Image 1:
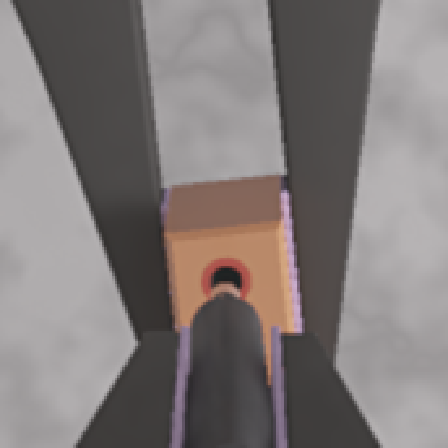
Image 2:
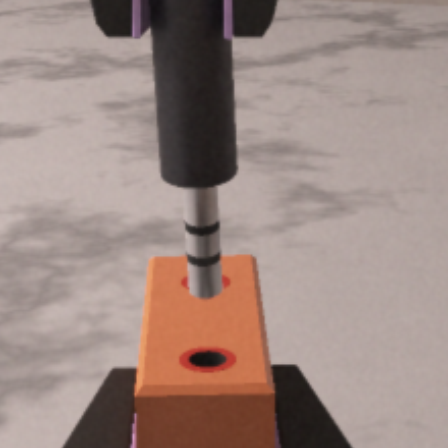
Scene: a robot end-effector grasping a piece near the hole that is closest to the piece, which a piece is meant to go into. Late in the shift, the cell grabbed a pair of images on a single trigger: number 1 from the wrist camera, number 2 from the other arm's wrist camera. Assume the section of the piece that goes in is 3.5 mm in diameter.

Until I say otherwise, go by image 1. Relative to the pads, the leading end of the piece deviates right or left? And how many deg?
1° left

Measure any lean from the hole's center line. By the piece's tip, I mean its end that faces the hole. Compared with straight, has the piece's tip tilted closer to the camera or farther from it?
Farther from the camera.

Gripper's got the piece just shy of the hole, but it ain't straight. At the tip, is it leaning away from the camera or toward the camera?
Away

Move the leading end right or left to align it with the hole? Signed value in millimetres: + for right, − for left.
0.1

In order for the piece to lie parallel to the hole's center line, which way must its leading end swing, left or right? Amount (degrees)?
1° right

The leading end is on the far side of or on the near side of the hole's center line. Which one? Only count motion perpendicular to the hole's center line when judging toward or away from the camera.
Near side

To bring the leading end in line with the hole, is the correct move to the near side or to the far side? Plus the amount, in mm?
1.4 mm to the far side
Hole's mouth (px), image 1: (226, 281)
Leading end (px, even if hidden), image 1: (224, 297)
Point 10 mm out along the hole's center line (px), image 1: (225, 317)
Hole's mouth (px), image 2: (207, 359)
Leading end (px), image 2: (206, 293)
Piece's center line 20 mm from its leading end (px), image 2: (196, 116)
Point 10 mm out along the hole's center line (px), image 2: (206, 269)
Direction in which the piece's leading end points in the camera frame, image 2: [0.05, 0.96, 0.29]
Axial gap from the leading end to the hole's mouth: 7.9 mm
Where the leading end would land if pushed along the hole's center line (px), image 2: (207, 365)
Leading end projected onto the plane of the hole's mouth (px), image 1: (225, 270)

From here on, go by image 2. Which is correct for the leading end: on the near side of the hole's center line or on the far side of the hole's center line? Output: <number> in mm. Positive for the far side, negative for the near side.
-1.5

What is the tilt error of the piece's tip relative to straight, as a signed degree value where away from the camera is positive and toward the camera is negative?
+9°

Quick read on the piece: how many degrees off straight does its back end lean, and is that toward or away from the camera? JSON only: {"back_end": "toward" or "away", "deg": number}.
{"back_end": "toward", "deg": 9}
